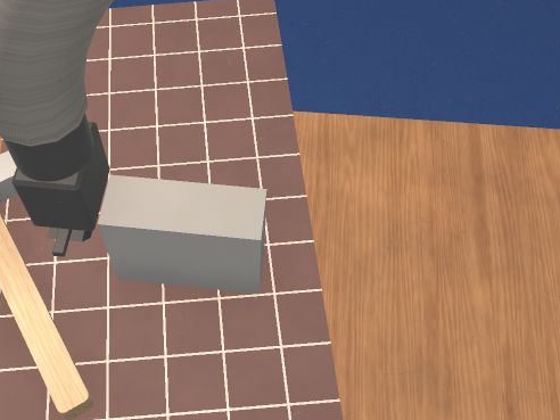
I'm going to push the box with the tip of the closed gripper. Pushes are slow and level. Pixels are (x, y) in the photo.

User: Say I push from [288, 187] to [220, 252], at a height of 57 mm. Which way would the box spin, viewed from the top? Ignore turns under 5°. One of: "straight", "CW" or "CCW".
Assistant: CW
